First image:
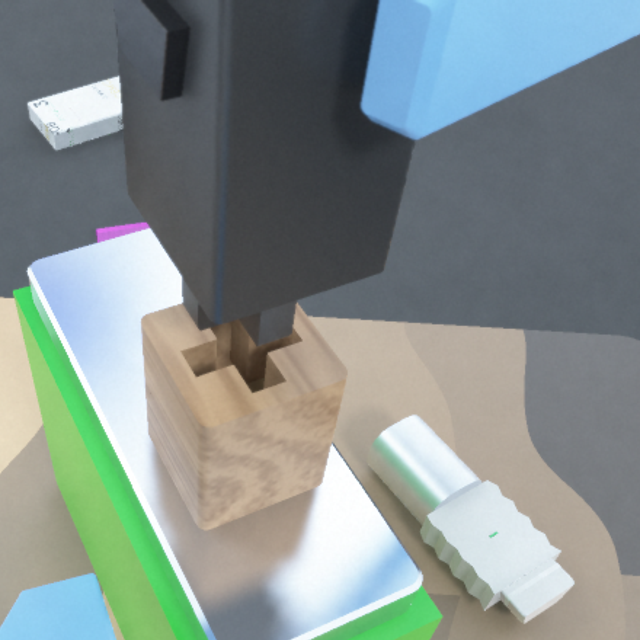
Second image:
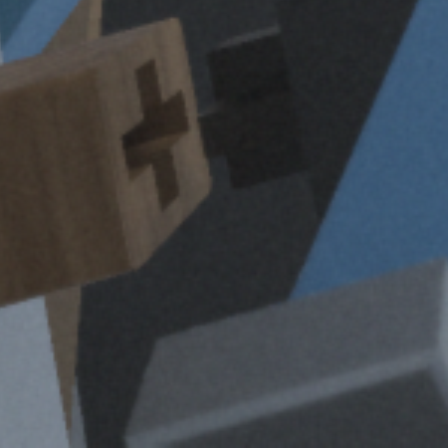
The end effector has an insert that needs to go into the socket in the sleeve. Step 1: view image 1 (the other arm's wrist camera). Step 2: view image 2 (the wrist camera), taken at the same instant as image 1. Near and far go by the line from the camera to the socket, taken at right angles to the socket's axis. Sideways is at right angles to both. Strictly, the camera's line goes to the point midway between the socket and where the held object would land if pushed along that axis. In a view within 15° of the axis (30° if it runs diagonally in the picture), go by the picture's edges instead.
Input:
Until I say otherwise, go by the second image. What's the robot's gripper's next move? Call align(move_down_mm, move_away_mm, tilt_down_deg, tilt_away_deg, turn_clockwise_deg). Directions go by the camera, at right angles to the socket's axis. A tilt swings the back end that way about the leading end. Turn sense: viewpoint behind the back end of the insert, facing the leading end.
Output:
align(0.0, 0.1, 0, 0, 0)
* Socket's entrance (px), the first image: (242, 346)
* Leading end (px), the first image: (245, 302)
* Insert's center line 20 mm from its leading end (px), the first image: (253, 197)
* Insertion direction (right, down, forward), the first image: [-0.03, 0.60, 0.80]
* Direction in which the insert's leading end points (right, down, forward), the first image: [-0.03, 0.60, 0.80]
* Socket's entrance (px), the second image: (157, 133)
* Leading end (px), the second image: (226, 114)
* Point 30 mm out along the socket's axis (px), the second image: (362, 76)
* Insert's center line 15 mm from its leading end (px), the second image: (328, 86)
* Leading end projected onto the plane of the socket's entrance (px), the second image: (157, 133)
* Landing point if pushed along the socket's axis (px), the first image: (242, 346)
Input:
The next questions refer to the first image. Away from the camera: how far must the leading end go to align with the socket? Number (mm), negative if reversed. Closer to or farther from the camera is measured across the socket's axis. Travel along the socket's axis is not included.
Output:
0
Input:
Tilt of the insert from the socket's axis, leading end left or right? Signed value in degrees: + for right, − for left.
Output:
0
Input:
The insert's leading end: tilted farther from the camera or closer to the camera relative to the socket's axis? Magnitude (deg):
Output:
0°
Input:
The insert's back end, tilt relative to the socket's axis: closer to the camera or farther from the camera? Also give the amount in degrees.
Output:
0°
